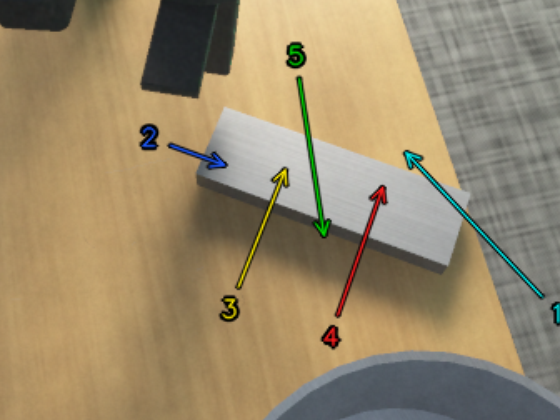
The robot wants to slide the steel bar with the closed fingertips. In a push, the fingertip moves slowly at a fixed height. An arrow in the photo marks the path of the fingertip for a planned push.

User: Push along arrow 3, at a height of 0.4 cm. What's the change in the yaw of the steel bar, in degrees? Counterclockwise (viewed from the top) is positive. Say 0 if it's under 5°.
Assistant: -25

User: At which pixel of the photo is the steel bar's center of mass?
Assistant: (330, 189)

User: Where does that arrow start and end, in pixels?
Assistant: From (238, 287) to (284, 170)
